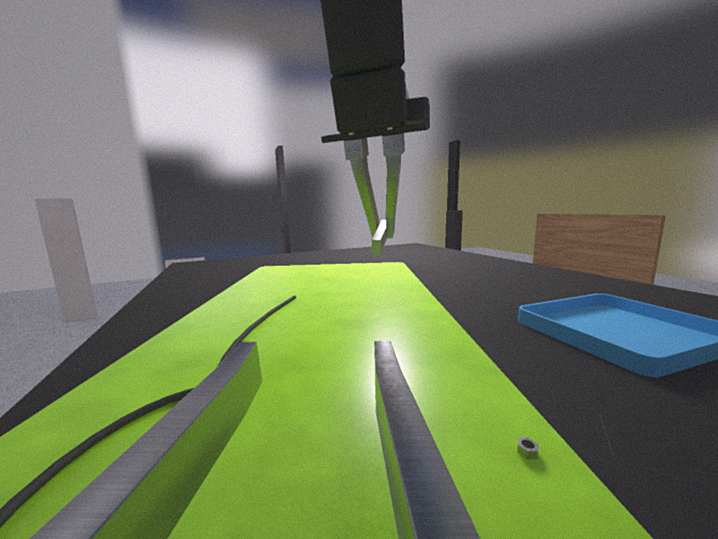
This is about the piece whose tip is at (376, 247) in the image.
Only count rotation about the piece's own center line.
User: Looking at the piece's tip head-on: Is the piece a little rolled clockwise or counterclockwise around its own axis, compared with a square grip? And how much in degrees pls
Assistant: Clockwise, 6 deg
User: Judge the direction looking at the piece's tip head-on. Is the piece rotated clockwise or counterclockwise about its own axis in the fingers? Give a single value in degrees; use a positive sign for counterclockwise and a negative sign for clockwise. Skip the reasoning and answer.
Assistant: -6
